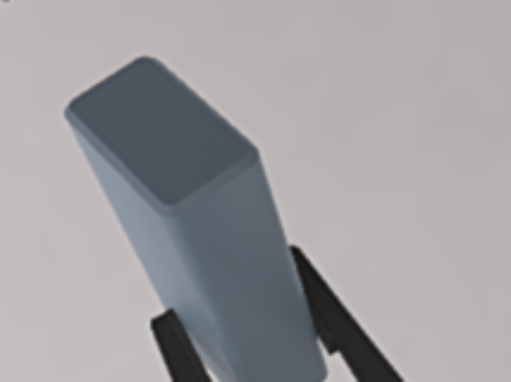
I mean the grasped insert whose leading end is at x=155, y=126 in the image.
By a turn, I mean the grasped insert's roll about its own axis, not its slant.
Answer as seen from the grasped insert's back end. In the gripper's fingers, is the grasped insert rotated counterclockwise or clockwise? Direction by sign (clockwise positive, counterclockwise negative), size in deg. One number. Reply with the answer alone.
11
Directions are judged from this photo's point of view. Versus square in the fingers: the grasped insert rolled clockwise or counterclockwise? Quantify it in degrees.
11° counterclockwise
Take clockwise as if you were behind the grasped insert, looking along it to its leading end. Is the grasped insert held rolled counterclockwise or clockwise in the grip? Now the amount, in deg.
11° clockwise
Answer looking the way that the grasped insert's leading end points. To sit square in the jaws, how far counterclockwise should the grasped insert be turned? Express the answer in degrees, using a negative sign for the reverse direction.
11
